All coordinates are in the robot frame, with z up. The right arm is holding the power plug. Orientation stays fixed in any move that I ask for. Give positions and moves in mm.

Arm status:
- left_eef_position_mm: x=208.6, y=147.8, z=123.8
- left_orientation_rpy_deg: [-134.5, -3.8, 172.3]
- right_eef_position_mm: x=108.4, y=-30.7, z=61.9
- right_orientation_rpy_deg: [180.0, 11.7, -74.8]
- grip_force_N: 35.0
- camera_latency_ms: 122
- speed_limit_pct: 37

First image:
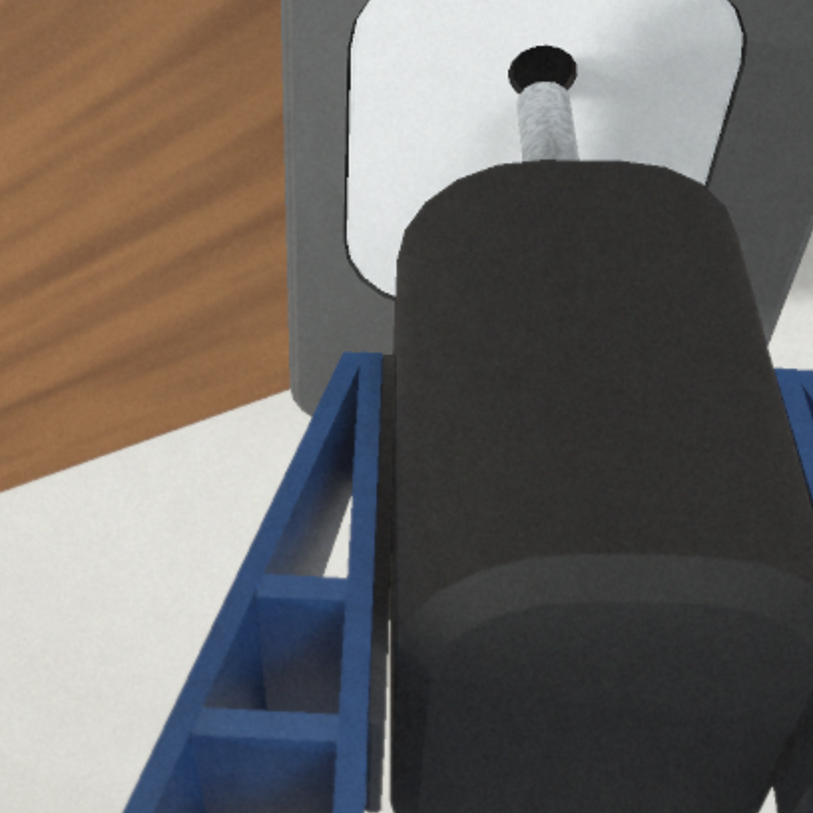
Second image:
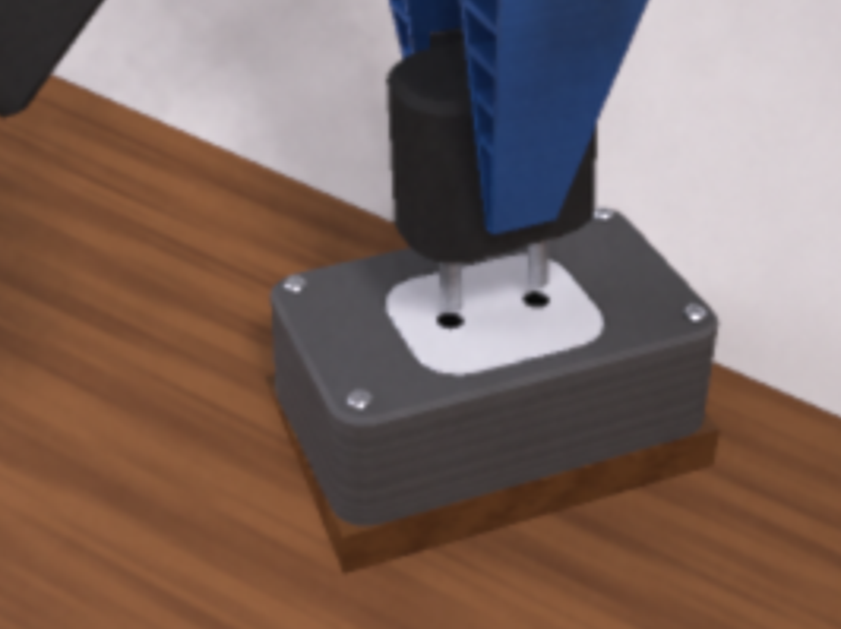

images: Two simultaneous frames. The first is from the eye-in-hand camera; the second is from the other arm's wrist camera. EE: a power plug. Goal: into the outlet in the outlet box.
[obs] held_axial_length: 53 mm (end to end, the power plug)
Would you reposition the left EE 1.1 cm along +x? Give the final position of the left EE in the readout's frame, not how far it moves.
x=219.6, y=147.8, z=123.8
